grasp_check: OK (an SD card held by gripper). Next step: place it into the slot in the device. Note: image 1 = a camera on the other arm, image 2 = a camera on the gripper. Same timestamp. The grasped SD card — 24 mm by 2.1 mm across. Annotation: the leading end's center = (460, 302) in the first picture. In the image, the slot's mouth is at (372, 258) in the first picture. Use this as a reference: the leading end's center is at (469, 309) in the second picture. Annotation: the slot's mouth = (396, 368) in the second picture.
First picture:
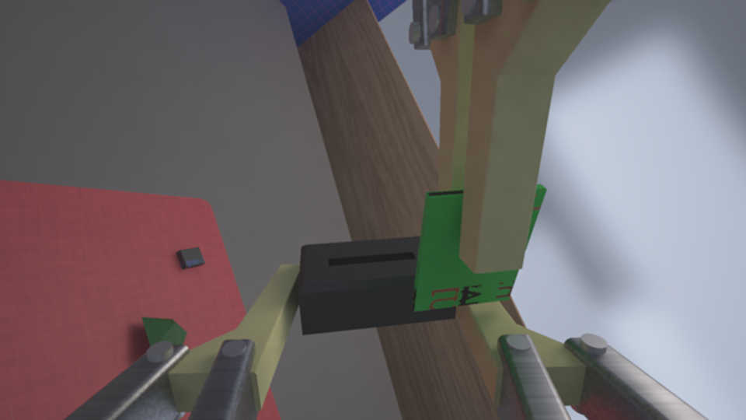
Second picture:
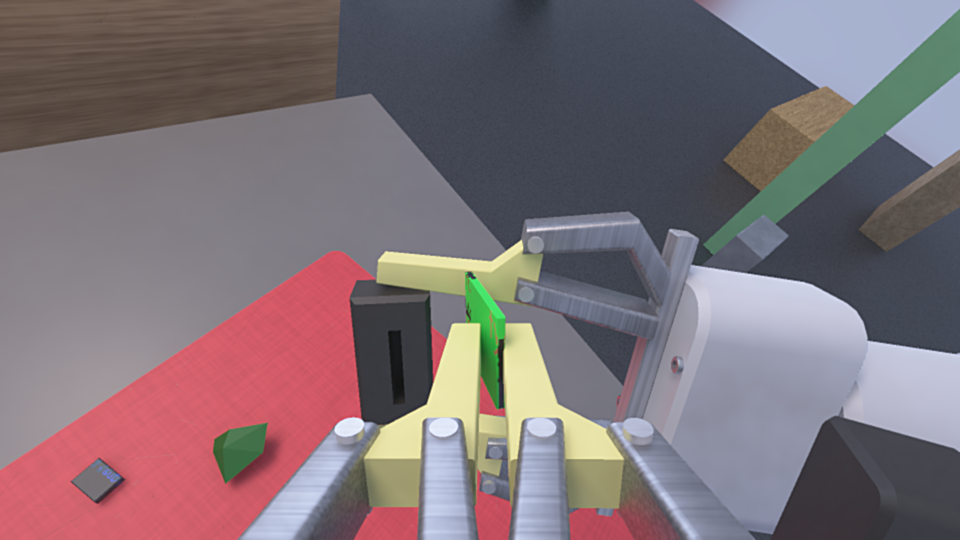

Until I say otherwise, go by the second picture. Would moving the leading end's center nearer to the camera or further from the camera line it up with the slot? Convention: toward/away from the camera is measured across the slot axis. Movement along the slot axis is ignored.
further
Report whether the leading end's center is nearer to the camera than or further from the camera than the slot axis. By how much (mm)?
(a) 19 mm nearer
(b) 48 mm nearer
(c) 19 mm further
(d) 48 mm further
a
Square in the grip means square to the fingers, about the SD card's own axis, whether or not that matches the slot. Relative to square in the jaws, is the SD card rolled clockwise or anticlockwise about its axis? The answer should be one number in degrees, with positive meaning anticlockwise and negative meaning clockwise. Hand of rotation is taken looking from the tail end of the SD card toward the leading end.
0
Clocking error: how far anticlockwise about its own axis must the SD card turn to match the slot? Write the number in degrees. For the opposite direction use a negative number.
-1
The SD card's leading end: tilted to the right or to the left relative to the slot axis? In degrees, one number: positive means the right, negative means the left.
-8
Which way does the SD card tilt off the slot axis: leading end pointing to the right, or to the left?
left
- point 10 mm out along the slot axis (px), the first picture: (372, 229)
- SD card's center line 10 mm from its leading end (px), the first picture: (467, 273)
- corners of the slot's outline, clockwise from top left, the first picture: (328, 258), (413, 251), (416, 258), (328, 266)
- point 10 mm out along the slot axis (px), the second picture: (394, 387)
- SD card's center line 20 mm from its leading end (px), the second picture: (487, 341)
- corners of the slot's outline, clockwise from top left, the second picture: (387, 330), (400, 330), (405, 404), (393, 404)
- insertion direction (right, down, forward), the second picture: [-0.11, -0.31, 0.94]
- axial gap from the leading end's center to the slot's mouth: 0 mm
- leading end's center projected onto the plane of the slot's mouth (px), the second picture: (469, 309)
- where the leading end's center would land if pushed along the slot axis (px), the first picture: (460, 303)
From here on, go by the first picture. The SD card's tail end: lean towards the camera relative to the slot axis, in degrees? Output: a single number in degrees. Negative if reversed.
7
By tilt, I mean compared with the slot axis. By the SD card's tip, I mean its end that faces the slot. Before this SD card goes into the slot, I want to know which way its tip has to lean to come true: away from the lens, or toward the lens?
Toward the lens
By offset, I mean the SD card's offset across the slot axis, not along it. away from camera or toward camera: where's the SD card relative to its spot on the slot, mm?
toward camera, 16 mm
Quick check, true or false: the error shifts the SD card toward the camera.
True
